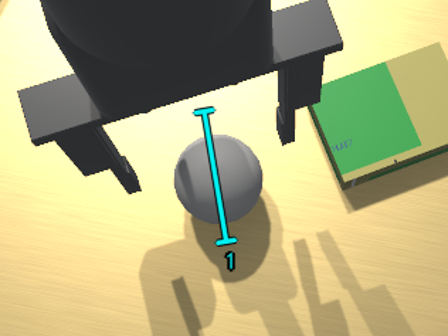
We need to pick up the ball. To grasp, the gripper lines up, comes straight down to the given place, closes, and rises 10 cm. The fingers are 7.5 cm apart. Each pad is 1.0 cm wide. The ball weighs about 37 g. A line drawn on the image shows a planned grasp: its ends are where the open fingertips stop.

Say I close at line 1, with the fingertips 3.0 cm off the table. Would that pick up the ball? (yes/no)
yes
